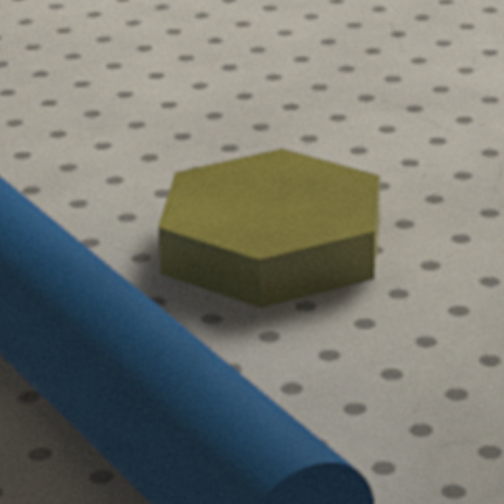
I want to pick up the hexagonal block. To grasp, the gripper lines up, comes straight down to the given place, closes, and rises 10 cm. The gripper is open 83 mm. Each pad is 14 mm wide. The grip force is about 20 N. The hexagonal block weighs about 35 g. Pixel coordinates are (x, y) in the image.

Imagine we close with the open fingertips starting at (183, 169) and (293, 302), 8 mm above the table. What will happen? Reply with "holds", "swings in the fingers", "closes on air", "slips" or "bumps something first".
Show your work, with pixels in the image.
Way in: clear.
The fingers overlap it by 7 mm from their tips.
Width at the pads: 56 mm
Once gripped, the pads press on it head-on.
Weight: about 35 g
Center of mass: (272, 224), 11 mm horizontally from the middle of where it's gripped
The pads can hold that.
Answer: holds
